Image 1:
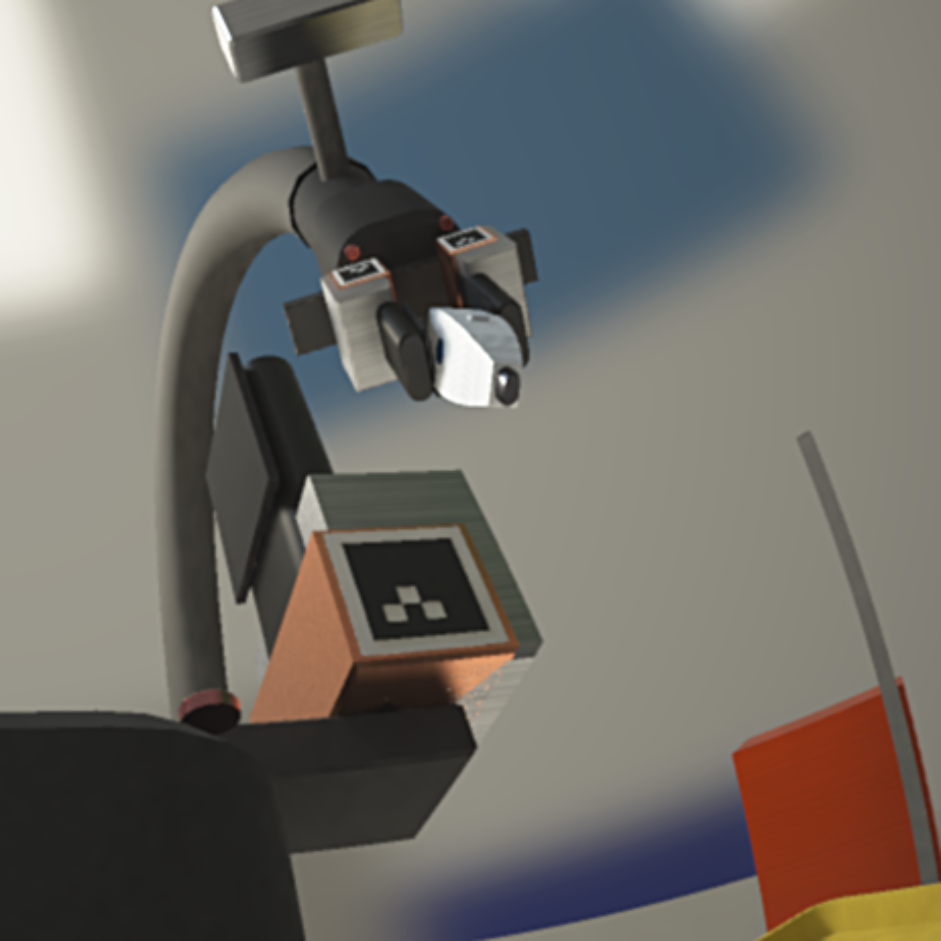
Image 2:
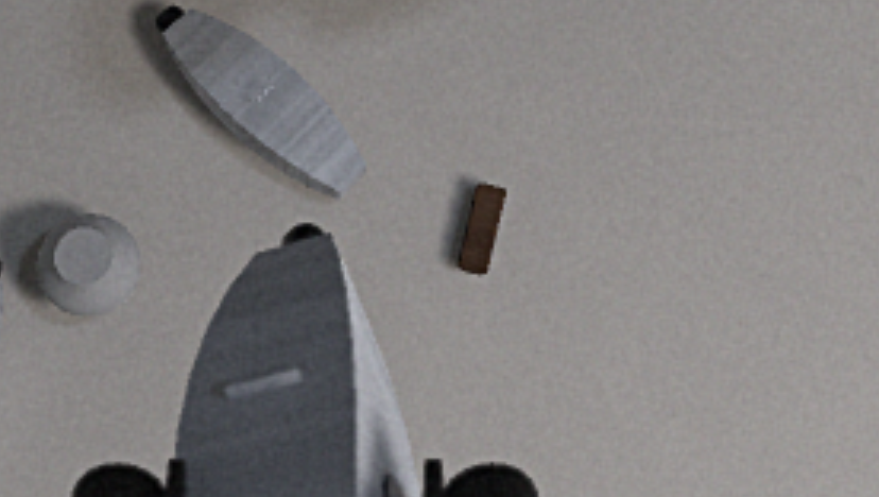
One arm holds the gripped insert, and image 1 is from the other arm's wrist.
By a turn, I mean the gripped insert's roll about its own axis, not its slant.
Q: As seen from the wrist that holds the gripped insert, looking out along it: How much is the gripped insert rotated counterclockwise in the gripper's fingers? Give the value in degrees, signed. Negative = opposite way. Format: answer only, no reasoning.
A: +19
